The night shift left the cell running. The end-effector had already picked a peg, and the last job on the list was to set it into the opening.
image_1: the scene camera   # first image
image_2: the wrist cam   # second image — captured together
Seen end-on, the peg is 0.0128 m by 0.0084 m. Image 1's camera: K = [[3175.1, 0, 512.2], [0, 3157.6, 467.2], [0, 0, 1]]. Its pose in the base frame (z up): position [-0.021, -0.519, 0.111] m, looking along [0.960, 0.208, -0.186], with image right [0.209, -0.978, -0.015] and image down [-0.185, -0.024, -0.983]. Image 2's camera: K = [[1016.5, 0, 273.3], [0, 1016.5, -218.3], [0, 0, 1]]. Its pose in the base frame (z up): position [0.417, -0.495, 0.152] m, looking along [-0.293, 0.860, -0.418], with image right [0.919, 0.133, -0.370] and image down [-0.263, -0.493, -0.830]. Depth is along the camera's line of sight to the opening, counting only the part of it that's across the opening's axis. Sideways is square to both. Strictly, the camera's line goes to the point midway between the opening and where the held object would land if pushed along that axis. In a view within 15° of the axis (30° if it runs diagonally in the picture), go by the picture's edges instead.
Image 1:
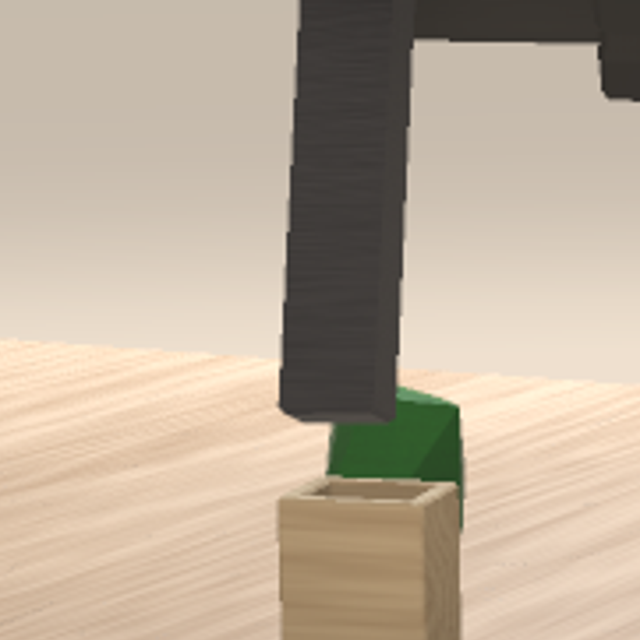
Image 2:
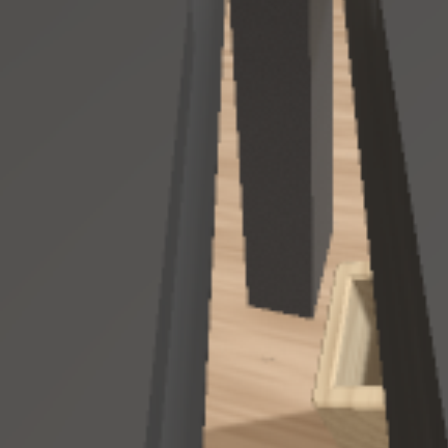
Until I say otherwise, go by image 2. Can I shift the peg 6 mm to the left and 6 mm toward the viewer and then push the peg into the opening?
No. That move goes the wrong way. Tilt the peg's back end 18° to the left and 10° away from the viewer, pivoting on its bottom. Move the peg 6 mm to the right and 6 mm toward the viewer. Then guide it straight in.
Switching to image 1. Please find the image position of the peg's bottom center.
(336, 418)
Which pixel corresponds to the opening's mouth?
(368, 489)
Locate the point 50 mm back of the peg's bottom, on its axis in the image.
(355, 42)
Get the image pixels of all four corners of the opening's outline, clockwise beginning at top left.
(301, 494), (329, 480), (434, 485), (408, 499)
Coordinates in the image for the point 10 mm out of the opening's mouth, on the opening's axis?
(366, 414)
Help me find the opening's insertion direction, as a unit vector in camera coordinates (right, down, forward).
[0.02, 0.98, 0.19]
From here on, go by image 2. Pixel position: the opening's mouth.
(378, 327)
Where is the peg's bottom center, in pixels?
(291, 271)
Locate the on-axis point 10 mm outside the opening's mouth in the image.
(352, 279)
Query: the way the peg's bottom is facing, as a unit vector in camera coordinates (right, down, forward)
[0.03, 0.88, 0.48]
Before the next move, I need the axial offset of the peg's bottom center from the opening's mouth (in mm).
11 mm
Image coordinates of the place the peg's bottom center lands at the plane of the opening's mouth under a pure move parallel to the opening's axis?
(320, 321)
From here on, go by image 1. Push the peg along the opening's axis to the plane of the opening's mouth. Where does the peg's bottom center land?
(339, 501)
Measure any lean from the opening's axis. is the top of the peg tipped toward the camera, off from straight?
no
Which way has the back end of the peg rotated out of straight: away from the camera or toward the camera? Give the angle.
Away from the camera, 20°
